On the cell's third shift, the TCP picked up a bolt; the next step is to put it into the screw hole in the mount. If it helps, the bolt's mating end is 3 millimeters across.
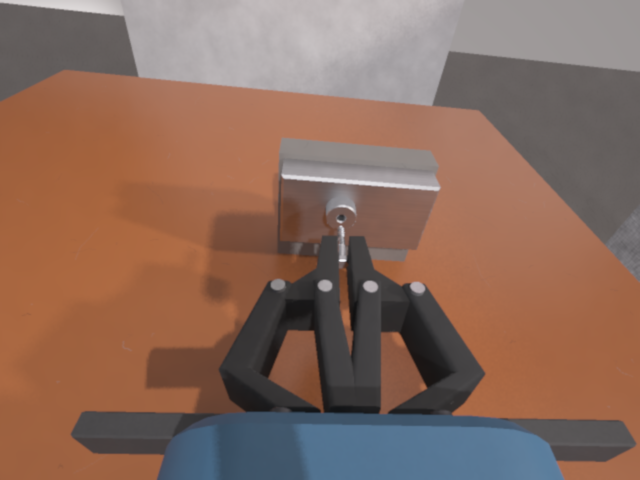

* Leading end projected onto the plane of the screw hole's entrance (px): (339, 218)
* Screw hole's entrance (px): (341, 218)
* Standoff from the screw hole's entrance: 7.5 mm
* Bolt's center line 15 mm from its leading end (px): (341, 252)
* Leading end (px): (340, 228)
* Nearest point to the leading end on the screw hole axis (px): (342, 229)
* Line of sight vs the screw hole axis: 38 degrees
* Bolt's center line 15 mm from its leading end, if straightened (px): (342, 252)
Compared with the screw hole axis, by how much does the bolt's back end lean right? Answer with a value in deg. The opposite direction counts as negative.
-1
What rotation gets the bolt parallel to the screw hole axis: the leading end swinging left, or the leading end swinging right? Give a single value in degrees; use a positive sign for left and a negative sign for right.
+1
